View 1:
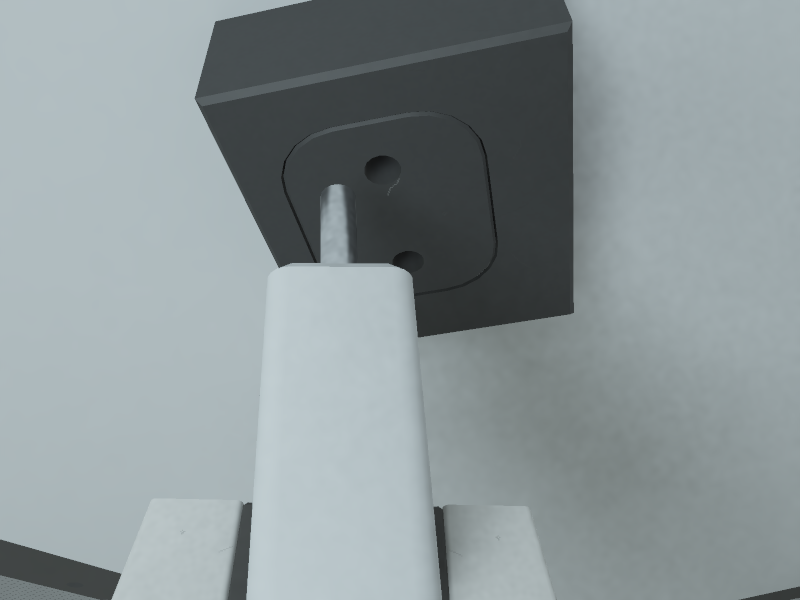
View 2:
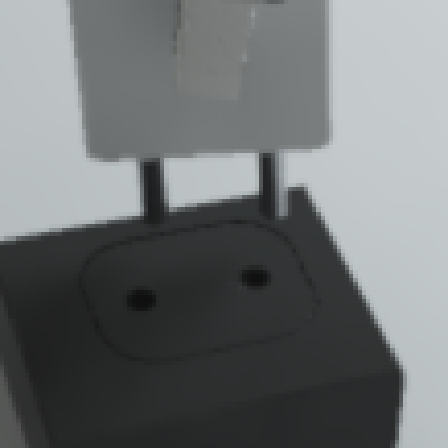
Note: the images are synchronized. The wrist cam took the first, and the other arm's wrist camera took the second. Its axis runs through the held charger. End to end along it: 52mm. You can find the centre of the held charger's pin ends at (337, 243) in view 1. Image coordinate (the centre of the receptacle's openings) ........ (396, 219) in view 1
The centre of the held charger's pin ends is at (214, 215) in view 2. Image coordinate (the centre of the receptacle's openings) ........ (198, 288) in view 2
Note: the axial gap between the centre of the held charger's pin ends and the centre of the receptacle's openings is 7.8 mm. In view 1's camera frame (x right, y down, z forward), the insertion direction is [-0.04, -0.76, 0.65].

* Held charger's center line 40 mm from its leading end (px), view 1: (340, 540)
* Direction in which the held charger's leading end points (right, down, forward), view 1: [-0.06, -0.81, 0.59]
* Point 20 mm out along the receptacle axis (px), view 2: (201, 191)
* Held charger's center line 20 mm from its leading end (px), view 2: (208, 118)
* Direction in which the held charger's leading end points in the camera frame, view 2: [0.04, 0.76, 0.65]
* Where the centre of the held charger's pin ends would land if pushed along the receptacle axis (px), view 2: (213, 252)
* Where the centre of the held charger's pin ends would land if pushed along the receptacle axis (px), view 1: (338, 204)

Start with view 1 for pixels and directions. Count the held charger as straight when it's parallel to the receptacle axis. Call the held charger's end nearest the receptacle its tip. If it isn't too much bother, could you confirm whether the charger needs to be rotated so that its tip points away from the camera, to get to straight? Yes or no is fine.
Yes

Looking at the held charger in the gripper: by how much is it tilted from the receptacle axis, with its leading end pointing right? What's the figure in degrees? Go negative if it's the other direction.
-1

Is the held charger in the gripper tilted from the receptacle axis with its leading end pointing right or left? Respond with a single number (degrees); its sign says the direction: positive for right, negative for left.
-1

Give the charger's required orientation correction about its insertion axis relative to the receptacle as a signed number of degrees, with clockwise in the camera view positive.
-16°

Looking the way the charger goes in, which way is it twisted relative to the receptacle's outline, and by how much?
Clockwise, 16°

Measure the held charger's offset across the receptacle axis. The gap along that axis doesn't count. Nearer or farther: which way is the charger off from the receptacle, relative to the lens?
Nearer

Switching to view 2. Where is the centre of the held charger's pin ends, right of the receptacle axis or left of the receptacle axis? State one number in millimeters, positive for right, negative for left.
2.2

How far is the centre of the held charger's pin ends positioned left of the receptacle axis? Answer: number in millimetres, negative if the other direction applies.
-2.2

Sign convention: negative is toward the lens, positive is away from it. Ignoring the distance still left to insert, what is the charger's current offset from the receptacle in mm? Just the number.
8.7

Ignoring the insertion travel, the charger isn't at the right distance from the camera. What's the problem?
It's too far from the camera.
